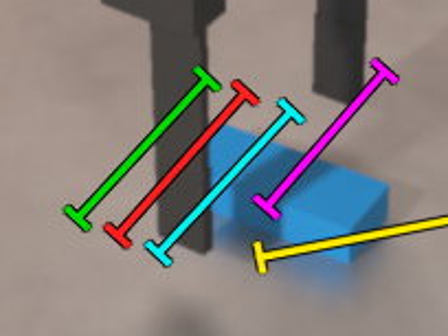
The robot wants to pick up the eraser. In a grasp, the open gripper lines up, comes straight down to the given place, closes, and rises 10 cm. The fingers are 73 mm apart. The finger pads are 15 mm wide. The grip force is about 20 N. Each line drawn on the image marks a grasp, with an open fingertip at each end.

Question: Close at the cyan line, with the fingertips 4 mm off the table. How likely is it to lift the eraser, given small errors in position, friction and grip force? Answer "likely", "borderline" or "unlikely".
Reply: likely
